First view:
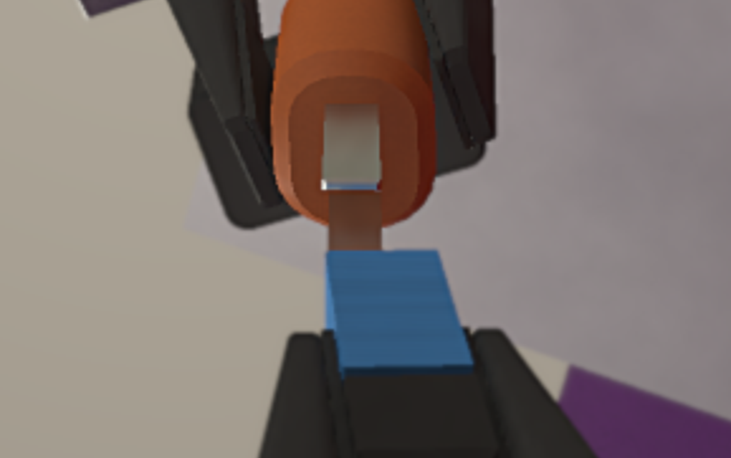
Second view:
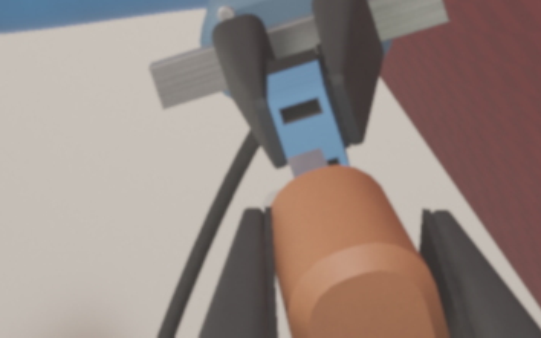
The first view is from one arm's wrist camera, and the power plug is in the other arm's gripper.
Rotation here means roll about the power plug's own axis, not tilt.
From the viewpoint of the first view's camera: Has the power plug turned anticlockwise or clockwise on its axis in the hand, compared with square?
Clockwise
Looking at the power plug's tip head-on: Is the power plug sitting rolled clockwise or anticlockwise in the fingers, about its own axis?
Clockwise
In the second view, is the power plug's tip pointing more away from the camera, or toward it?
Away
